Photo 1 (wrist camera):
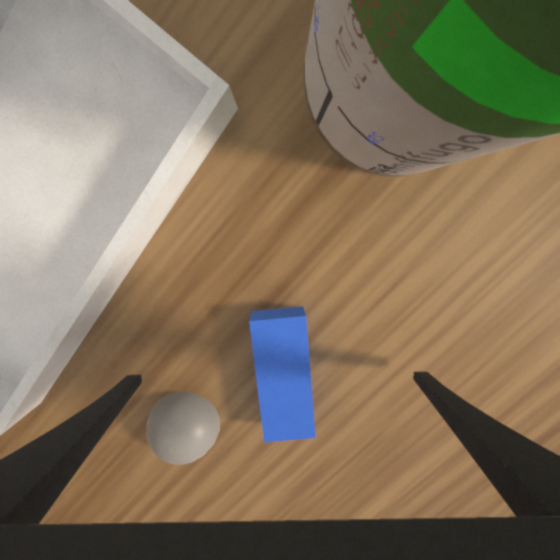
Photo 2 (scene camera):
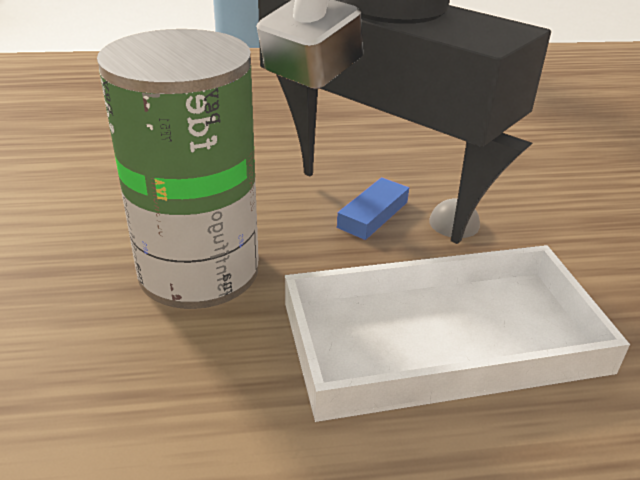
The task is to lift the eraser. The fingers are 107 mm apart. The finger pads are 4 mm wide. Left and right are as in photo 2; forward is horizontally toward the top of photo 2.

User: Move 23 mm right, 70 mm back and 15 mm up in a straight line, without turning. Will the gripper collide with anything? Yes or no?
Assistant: Yes
